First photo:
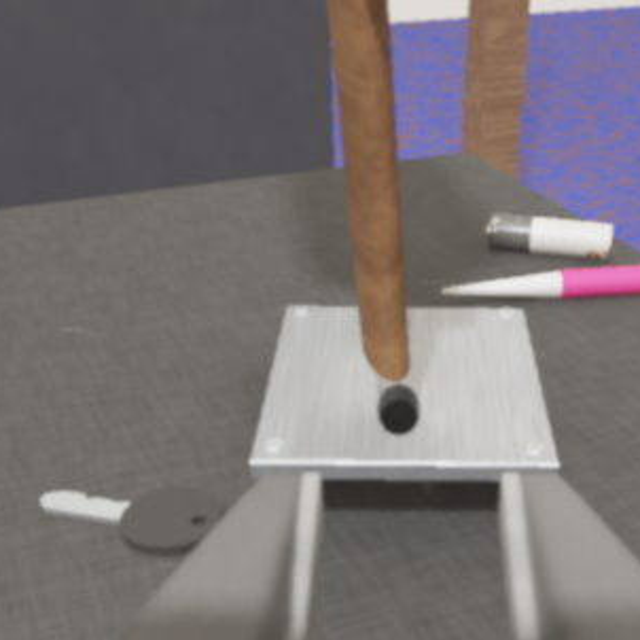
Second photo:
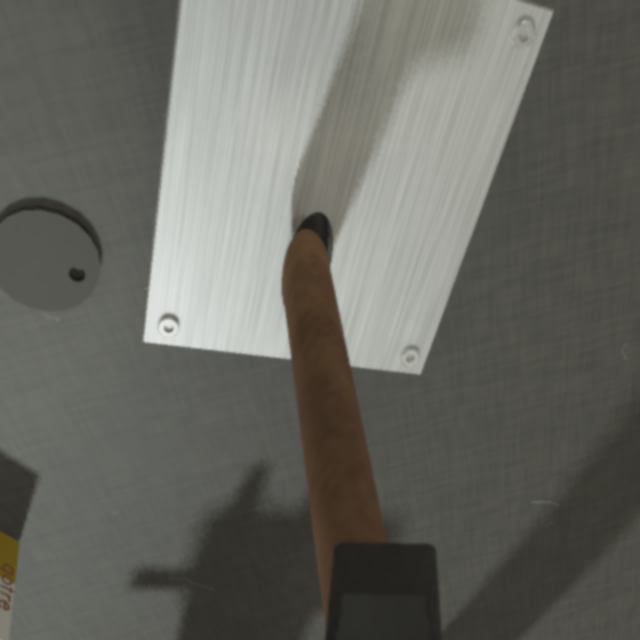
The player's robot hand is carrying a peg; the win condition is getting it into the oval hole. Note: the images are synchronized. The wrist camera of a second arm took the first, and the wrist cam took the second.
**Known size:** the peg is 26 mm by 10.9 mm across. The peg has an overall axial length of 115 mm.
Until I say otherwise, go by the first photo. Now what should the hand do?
Tilt the peg's rear end 4 degrees right and 8 degrees away from the camera, pivoting on its tip. Roll it 15 degrees clockwise, as seen from its rear end. Shift the peg 3.6 mm right and 2.4 mm toward the camera. Then push it straight in.

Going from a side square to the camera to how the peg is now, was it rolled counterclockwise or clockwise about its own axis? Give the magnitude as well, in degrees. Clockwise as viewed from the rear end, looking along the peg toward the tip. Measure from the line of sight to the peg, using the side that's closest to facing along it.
11 degrees counterclockwise
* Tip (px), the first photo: (385, 352)
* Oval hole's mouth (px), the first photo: (399, 408)
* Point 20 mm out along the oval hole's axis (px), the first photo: (399, 339)
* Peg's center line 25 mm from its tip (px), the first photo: (378, 264)
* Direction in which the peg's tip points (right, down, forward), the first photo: [0.05, 0.71, 0.70]
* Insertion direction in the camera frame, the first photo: [-0.02, 0.80, 0.60]
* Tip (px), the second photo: (306, 284)
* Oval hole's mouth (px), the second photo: (306, 266)
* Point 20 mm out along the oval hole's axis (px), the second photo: (324, 306)
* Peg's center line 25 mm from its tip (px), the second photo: (318, 354)
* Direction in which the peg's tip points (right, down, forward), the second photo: [-0.13, -0.75, 0.65]
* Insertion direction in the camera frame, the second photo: [-0.23, -0.66, 0.72]
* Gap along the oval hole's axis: 15.0 mm
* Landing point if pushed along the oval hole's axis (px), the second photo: (294, 255)
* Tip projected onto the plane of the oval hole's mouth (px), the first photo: (385, 403)

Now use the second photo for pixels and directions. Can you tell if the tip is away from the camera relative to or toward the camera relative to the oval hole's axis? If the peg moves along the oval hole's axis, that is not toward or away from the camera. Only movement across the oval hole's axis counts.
Toward
